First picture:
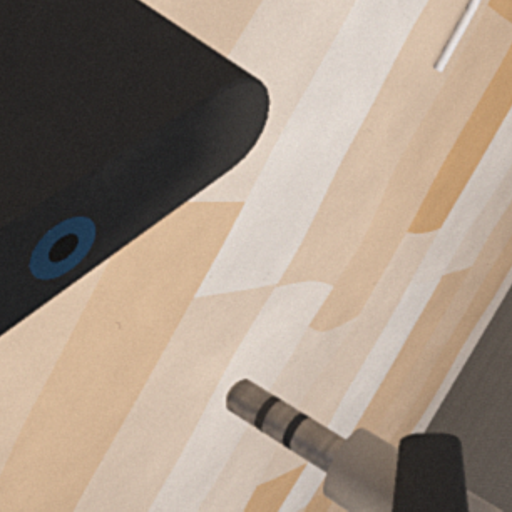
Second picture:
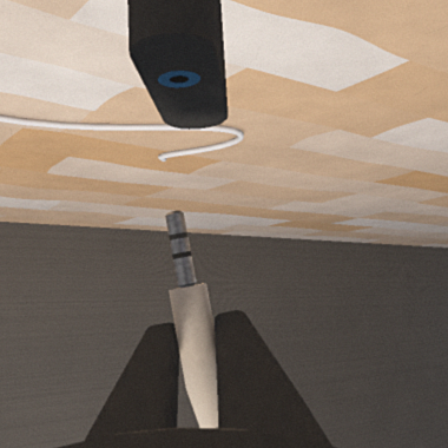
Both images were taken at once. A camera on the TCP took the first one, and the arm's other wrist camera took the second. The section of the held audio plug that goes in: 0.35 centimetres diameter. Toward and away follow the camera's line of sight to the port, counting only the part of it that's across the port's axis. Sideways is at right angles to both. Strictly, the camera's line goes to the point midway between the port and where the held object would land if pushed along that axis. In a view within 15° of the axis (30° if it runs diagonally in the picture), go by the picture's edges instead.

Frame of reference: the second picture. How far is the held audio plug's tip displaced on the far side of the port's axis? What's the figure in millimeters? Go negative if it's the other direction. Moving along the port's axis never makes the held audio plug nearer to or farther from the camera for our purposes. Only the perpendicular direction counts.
1

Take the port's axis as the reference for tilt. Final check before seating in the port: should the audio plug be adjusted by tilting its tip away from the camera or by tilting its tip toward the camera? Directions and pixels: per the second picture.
It should be adjusted by tilting its tip 5° away from the camera.

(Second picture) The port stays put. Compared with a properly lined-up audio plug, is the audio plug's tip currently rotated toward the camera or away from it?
The tip is rotated 5° toward the camera.
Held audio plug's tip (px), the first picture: x=234, y=392
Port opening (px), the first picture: x=63, y=247
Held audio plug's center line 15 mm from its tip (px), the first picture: x=354, y=467
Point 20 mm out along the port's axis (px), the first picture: x=186, y=355
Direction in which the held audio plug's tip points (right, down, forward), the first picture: [-0.85, -0.34, 0.40]
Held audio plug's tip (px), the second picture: x=173, y=211
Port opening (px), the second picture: x=179, y=79
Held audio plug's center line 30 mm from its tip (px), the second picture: x=203, y=375
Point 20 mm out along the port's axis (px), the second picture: x=183, y=180
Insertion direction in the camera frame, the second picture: [-0.05, -0.97, 0.22]
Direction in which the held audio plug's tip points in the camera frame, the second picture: [-0.18, -0.97, 0.14]
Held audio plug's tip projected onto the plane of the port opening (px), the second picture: x=168, y=82
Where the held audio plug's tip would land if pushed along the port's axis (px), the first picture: x=75, y=253

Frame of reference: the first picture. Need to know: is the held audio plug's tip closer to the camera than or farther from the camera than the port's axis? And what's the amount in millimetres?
Farther, 2 mm
